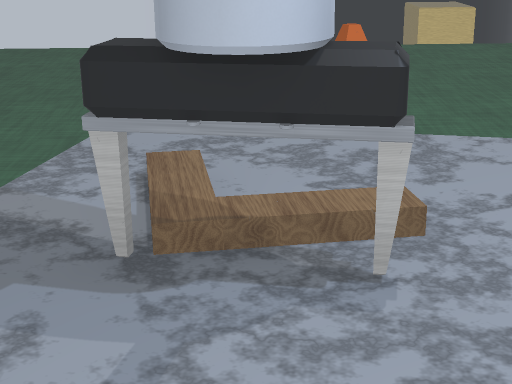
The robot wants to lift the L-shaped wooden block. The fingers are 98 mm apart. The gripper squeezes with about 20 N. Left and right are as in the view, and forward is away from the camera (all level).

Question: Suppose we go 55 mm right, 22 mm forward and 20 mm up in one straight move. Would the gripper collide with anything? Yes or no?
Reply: Yes
